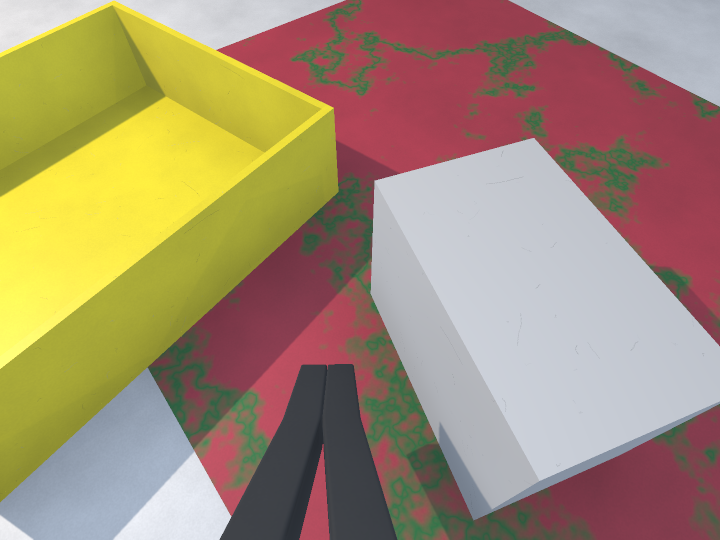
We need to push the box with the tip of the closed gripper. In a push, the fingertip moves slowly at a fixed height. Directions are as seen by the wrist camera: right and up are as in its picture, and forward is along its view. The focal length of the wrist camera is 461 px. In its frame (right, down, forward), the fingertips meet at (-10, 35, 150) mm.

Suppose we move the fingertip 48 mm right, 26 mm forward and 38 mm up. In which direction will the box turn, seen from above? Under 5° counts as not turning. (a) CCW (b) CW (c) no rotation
b
